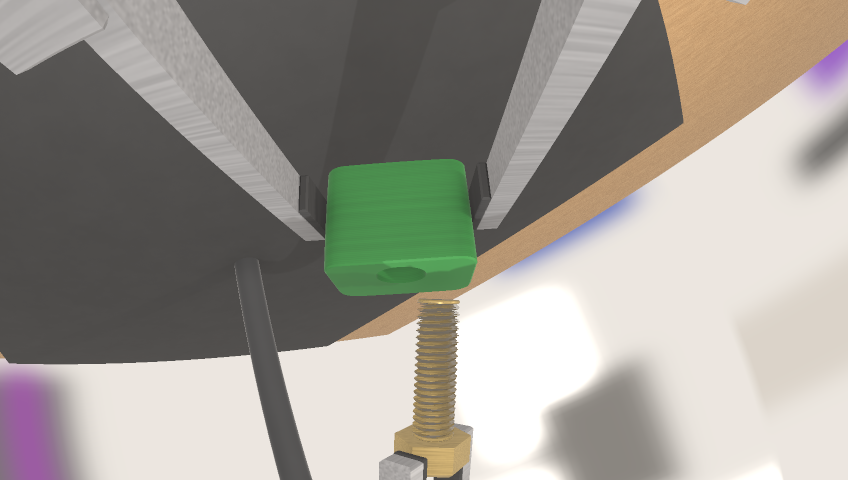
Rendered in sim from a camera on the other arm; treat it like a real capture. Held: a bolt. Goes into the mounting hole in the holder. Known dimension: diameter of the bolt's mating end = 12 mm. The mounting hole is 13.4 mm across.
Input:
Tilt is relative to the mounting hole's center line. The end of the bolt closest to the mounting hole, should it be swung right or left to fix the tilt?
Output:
It should be swung left.
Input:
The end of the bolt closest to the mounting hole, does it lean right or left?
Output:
It leans right.
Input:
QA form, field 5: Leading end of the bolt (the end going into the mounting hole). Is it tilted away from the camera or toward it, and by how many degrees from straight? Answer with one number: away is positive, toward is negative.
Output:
-16°
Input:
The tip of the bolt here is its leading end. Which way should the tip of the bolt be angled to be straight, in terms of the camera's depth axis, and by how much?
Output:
Away from the camera, 16°
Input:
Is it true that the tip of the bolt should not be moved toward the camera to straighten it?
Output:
Yes
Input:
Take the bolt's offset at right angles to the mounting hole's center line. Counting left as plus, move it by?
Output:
10 mm
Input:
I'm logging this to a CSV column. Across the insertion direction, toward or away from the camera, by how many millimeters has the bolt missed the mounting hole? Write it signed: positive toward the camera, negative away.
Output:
-5
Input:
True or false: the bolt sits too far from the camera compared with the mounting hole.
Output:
True
